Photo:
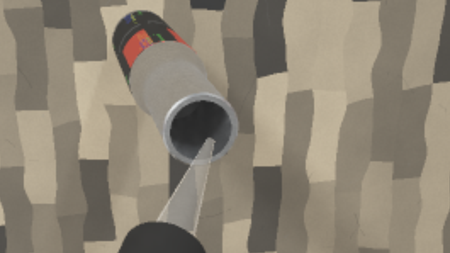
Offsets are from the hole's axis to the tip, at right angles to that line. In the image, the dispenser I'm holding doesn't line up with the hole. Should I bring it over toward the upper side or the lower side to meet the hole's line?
lower
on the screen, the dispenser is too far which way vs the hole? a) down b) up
b
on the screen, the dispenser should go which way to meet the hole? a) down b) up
a
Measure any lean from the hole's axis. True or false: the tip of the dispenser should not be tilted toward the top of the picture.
True
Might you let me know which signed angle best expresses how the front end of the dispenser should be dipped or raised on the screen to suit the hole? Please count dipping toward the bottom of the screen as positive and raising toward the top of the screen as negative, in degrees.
+16°
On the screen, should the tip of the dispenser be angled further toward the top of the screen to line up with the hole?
No
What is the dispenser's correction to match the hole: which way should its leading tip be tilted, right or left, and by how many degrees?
Left, 21 degrees
